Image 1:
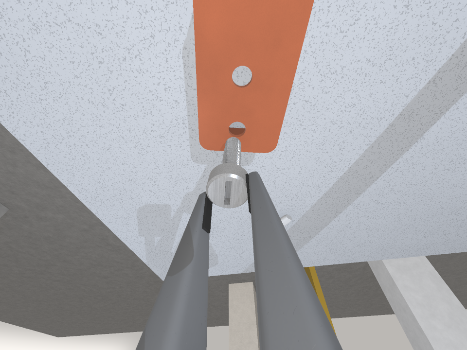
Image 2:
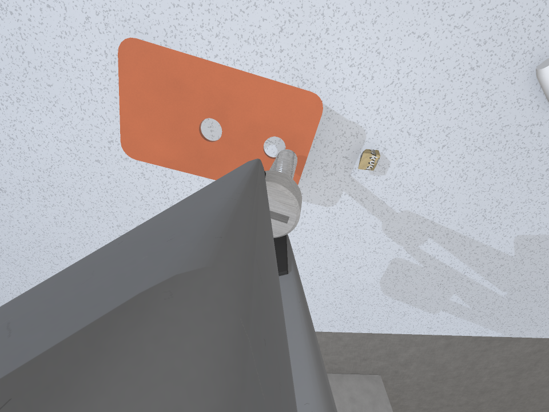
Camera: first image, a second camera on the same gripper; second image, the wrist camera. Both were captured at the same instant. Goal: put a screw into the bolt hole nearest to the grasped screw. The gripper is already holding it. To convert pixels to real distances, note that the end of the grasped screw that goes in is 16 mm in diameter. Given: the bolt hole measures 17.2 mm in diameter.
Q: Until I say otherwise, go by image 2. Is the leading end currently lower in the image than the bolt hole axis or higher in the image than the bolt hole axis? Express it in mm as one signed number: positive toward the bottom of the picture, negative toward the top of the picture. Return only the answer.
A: +6

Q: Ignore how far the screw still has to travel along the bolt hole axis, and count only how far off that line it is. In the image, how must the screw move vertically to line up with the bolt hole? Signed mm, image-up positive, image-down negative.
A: +6 mm

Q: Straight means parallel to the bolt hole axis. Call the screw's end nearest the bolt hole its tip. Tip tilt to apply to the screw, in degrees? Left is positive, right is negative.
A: +8°

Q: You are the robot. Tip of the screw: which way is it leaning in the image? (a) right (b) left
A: a

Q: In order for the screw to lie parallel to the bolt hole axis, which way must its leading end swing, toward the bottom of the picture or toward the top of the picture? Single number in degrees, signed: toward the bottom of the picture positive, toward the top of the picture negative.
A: +2

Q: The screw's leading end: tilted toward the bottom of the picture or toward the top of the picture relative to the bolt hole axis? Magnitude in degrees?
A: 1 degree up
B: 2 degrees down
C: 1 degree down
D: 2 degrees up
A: D

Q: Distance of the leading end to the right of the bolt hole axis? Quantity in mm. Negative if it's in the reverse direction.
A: +9

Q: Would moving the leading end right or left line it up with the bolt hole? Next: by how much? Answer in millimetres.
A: Left, 9 mm
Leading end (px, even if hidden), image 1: (233, 144)
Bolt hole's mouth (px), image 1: (237, 129)
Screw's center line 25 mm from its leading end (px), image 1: (231, 155)
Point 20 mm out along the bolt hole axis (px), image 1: (237, 140)
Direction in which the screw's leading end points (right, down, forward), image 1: [0.05, -0.56, 0.83]
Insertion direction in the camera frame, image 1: [-0.02, -0.66, 0.75]
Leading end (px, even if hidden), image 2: (287, 159)
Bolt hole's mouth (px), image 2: (274, 148)
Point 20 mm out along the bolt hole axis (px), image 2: (273, 154)
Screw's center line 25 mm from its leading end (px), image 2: (282, 171)
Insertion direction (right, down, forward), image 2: [0.02, -0.46, 0.89]
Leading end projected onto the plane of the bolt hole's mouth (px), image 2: (286, 155)
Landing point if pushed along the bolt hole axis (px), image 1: (233, 138)

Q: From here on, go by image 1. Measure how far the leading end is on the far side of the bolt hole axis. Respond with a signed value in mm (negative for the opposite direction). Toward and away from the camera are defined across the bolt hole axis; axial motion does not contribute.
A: +10

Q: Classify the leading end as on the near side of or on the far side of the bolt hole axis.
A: Far side
